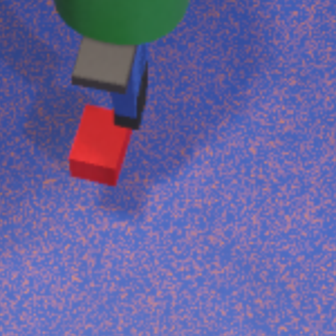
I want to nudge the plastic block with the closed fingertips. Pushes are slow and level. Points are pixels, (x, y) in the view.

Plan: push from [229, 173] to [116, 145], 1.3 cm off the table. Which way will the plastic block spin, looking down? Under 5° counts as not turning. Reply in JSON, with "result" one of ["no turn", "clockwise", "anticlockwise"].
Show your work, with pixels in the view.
In the view, it goes mostly left.
The center of mass is at [100, 145].
The push's line passes through the center of mass.
Pushing left, through the center of mass, slides it with almost no turn.
Answer: {"result": "no turn"}
